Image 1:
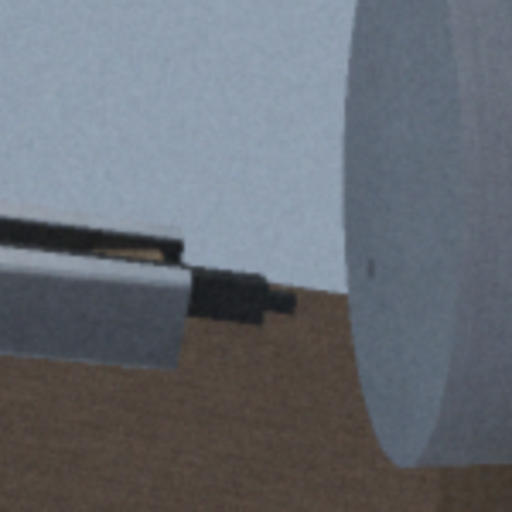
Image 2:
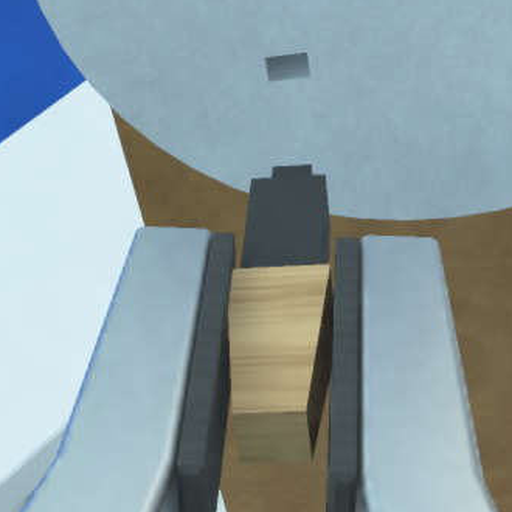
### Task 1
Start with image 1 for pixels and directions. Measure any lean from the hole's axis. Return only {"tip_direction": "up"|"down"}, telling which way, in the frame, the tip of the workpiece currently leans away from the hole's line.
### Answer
{"tip_direction": "down"}
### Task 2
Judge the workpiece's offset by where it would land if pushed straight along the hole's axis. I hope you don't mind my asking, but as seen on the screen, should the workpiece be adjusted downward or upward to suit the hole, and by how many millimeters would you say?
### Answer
Upward, 4.8 mm
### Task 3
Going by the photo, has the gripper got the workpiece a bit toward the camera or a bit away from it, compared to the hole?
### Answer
A bit away from the camera, 1.2 mm.
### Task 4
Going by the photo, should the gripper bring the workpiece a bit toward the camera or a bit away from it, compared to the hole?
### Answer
A bit toward the camera, 1.2 mm.
